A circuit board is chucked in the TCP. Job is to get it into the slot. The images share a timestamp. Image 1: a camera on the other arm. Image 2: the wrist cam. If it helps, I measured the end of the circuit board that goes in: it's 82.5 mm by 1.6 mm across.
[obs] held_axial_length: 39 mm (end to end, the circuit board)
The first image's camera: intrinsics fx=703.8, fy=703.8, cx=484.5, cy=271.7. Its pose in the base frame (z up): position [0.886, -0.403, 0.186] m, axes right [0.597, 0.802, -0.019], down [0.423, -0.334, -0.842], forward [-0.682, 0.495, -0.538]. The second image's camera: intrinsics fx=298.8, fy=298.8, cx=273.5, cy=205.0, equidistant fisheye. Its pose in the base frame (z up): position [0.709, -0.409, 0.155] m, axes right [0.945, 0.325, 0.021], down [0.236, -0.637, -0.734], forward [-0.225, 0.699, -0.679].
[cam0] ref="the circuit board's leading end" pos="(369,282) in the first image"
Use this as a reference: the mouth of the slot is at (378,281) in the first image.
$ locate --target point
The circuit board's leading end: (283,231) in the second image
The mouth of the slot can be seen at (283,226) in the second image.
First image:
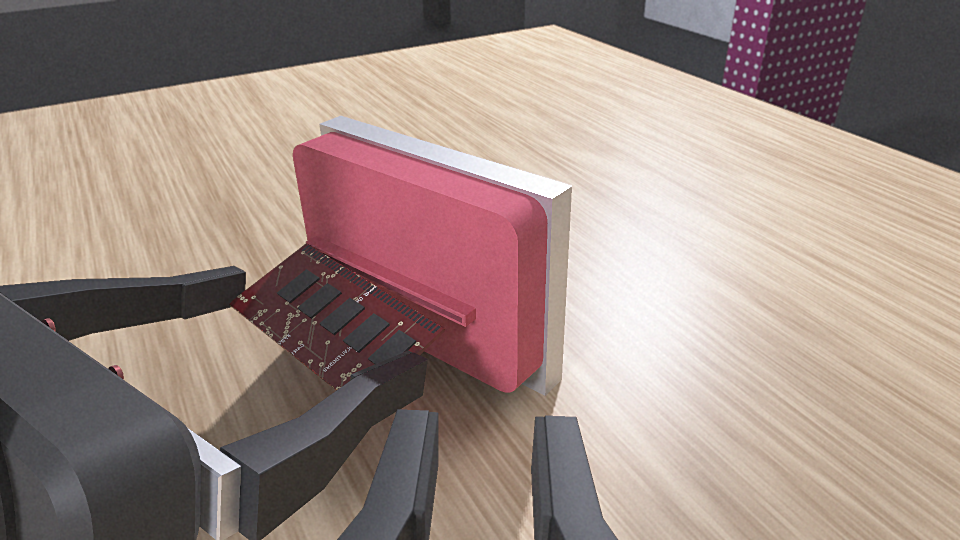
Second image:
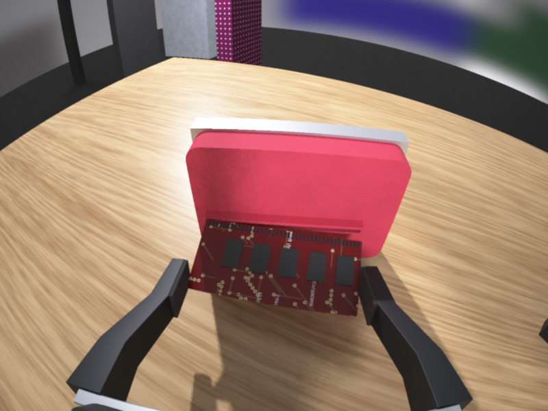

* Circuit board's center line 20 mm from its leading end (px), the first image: (329,317)
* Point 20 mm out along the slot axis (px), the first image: (338,305)
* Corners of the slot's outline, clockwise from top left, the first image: (309,246), (458,316), (459,321), (310,251)
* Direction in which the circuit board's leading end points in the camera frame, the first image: [0.67, -0.62, 0.42]
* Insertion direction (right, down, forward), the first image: [0.62, -0.43, 0.65]
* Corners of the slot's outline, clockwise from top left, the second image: (208,220), (358,230), (357,232), (209,222)
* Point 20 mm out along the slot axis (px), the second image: (281,256)
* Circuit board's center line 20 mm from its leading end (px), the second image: (276,267)
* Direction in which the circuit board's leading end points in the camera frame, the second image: [0.17, -0.84, 0.51]
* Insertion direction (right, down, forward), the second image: [0.07, -0.68, 0.73]
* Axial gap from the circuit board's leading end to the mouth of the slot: 4.3 mm
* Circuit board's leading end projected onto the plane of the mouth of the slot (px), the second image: (283,225)
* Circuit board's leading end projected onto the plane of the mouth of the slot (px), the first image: (378,278)
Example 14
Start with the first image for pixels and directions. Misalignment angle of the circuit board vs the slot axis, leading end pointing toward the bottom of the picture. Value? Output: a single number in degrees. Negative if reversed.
-8.7
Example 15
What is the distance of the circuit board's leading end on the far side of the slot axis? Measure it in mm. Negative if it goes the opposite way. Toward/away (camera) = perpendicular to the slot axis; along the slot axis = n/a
-0.9
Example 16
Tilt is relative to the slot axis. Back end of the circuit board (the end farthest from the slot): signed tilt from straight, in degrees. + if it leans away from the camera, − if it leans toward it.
14.8°
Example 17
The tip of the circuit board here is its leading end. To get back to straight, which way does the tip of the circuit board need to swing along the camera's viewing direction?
Away from the camera
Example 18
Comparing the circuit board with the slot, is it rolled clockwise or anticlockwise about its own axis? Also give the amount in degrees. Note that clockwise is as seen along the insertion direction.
0.0 degrees
